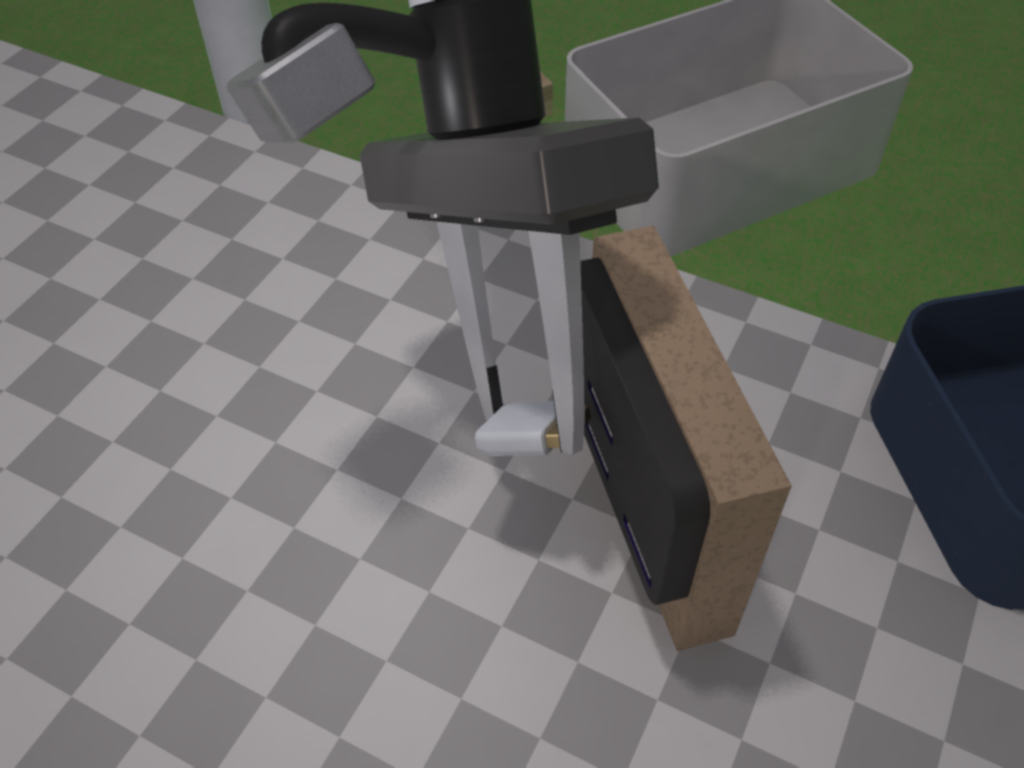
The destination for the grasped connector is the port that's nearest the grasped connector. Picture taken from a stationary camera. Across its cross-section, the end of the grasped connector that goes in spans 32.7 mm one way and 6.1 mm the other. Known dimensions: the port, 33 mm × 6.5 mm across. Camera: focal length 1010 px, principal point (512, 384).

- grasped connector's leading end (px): (578, 426)
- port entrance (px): (599, 411)
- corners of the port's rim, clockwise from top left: (588, 377), (613, 438), (612, 447), (587, 386)
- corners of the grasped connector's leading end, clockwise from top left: (589, 404), (591, 418), (566, 449), (564, 434)
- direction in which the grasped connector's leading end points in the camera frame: [0.91, -0.04, -0.41]
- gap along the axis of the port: 10.3 mm
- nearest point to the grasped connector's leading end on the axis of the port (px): (576, 417)
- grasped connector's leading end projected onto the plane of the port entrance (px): (602, 420)
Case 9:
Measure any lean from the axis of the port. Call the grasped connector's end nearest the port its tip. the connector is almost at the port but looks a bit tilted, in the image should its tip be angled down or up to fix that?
its tip should be angled up.
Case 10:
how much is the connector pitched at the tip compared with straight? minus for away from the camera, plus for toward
+33°
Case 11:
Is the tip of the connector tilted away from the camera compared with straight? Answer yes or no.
no
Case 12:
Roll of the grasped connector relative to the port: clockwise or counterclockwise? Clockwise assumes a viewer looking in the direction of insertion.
counterclockwise
